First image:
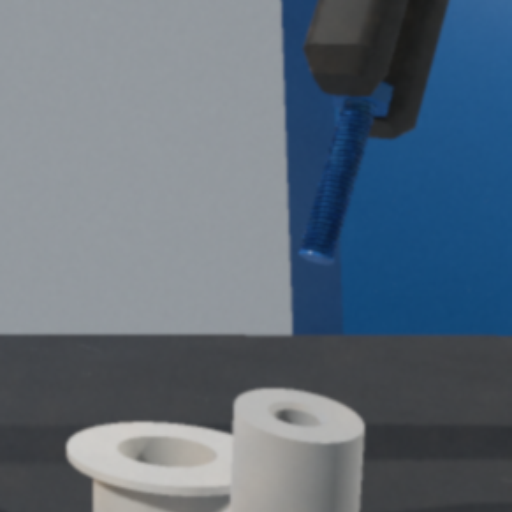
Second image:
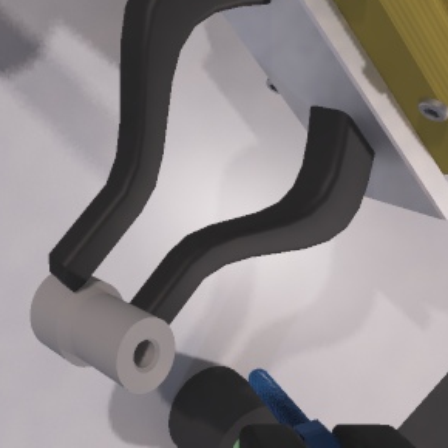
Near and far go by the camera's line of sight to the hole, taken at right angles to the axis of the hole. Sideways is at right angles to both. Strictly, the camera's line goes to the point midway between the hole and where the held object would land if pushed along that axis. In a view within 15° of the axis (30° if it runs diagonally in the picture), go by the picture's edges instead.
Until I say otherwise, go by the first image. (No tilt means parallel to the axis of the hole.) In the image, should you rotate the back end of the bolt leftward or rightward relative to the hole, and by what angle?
Leftward, 12°
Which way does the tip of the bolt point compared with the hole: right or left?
Left
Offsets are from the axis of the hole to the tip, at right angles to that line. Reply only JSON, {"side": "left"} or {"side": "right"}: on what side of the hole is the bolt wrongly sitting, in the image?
{"side": "right"}
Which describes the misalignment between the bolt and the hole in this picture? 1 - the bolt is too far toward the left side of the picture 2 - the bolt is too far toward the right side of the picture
2
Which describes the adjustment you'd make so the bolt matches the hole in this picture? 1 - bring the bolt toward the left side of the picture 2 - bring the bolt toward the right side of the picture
1
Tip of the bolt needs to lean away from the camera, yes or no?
Yes
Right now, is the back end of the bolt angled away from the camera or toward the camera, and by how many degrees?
Away from the camera, 27 degrees
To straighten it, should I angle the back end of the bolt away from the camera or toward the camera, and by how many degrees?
Toward the camera, 27 degrees
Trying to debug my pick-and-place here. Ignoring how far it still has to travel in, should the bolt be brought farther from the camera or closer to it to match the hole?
Farther
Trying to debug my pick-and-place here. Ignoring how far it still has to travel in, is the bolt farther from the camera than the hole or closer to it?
Closer
